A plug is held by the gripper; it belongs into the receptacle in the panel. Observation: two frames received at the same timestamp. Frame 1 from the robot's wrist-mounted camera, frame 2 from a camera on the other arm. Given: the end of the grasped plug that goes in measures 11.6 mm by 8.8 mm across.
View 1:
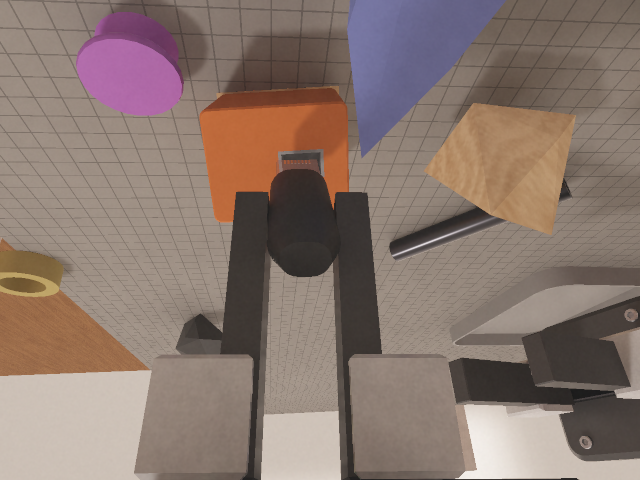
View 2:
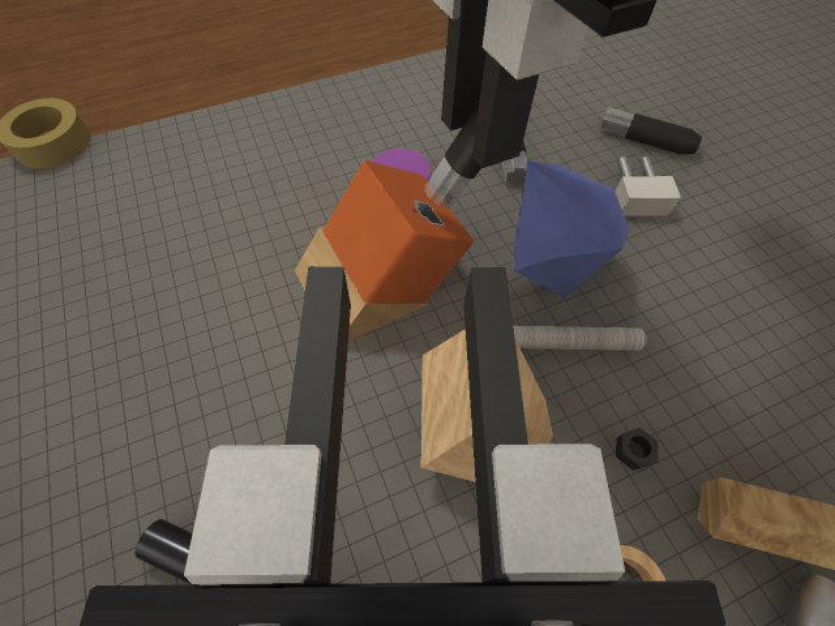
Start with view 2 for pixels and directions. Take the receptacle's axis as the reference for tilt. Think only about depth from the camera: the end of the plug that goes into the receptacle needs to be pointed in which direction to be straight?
Toward the camera
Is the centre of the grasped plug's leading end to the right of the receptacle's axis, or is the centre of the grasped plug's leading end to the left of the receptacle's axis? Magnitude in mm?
Left, 1.0 mm
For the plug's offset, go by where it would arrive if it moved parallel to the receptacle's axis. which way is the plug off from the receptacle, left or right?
left
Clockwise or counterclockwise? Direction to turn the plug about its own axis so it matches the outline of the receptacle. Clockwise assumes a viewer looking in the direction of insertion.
Counterclockwise
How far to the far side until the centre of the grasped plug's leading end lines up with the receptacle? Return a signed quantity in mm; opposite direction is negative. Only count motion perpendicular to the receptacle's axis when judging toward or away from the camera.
-0.9
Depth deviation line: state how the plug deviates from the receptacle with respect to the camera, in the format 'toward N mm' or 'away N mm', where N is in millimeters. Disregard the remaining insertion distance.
away 0.9 mm
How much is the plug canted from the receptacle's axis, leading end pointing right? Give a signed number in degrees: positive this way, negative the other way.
1
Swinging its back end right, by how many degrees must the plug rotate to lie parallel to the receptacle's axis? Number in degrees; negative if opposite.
1
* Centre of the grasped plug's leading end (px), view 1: (296, 170)
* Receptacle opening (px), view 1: (301, 164)
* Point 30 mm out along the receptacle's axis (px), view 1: (302, 196)
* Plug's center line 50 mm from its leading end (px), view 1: (305, 255)
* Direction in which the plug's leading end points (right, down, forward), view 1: [-0.06, -0.45, 0.89]
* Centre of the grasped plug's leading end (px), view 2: (437, 197)
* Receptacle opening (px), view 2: (429, 213)
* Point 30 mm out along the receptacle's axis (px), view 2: (475, 149)
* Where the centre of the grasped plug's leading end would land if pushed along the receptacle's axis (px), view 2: (427, 210)
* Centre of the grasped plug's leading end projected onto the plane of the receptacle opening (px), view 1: (296, 164)
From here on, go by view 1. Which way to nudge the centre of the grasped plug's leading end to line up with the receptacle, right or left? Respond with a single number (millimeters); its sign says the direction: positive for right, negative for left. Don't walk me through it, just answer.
1.4
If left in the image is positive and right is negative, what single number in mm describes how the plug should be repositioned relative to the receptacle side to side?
-1.4 mm
